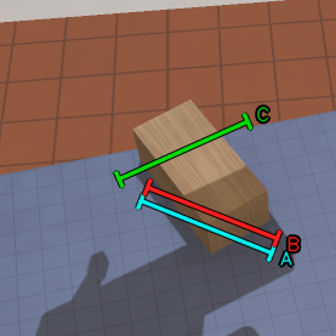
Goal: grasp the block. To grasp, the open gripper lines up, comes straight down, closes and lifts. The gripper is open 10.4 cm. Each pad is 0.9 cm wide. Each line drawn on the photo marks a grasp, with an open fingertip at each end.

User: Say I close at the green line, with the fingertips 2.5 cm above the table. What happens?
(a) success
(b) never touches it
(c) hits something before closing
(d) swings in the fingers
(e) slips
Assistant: a
